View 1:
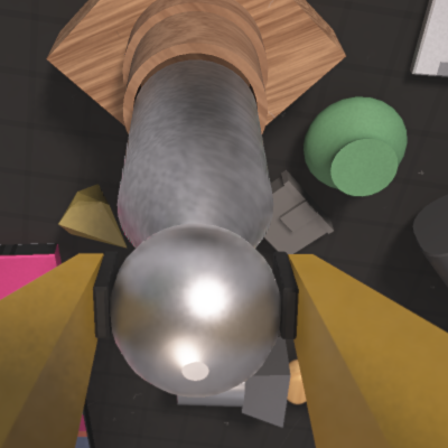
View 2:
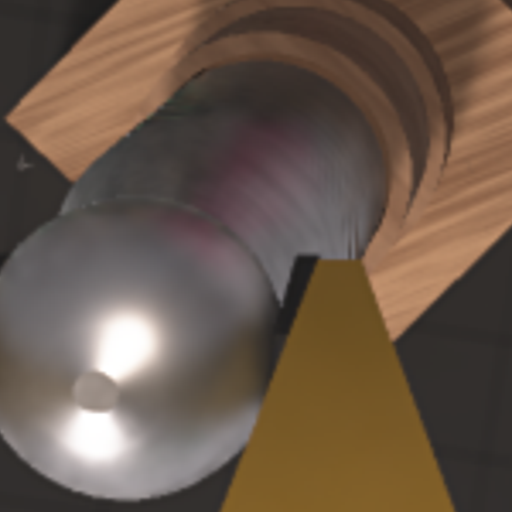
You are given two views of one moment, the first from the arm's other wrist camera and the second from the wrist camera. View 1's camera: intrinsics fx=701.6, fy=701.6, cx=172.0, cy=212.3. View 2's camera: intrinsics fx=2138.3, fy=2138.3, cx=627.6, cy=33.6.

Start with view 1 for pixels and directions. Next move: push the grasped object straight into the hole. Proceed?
Yes. It's lined up and straight, so slide it straight in.
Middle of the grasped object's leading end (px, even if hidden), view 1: (195, 118)
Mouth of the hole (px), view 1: (195, 112)
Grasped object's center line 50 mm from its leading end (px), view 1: (195, 251)
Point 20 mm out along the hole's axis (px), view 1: (195, 154)
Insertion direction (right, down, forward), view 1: [0.03, -0.54, 0.84]
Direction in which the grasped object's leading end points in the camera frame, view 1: [0.03, -0.54, 0.84]
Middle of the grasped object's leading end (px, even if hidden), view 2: (263, 180)
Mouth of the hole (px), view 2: (268, 173)
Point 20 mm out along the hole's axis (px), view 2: (236, 214)
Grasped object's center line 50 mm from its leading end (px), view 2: (169, 299)
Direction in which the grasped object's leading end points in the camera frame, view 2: [0.00, -0.15, 0.99]
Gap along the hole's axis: 3 mm
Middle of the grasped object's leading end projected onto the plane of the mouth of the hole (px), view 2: (268, 174)
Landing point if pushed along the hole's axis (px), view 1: (195, 112)
